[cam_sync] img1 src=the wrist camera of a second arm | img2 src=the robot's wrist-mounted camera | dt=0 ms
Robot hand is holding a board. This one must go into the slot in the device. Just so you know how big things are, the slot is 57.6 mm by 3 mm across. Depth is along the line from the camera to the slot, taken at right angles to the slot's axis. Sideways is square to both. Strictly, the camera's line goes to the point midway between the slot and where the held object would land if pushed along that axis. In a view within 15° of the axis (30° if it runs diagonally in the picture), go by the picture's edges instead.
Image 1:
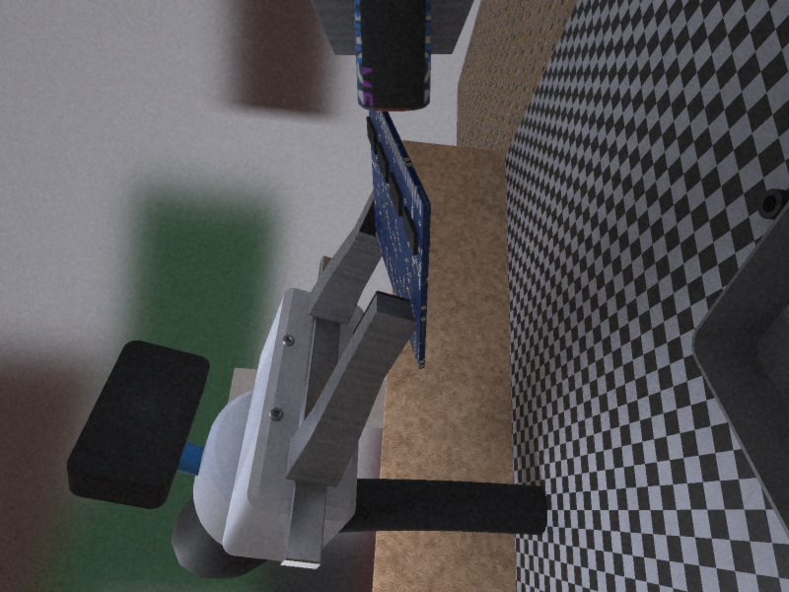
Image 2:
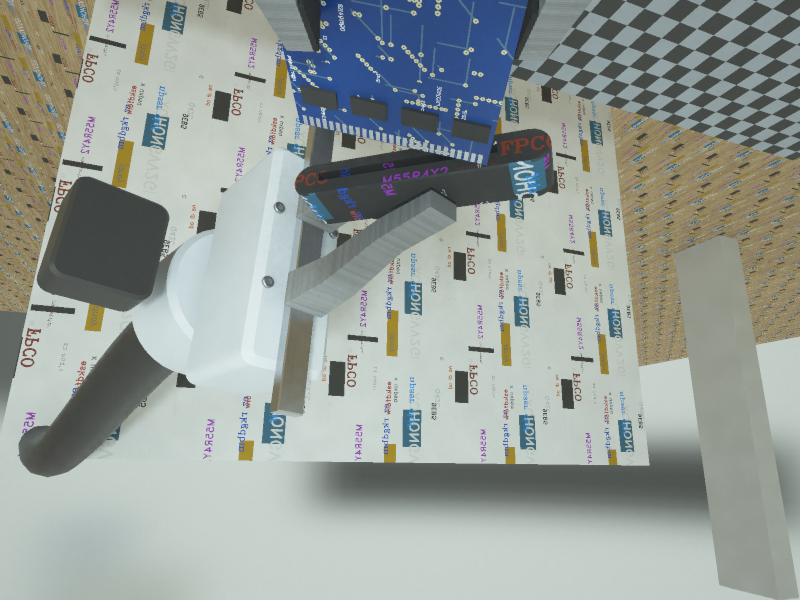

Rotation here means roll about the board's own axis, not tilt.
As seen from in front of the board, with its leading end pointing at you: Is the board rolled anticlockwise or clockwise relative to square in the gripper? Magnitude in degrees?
Anticlockwise, 13 degrees

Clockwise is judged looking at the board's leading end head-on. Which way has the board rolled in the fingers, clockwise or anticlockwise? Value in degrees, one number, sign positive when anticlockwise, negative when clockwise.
13

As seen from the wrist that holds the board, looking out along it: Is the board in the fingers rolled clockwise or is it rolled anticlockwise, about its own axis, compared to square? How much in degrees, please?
Clockwise, 13 degrees
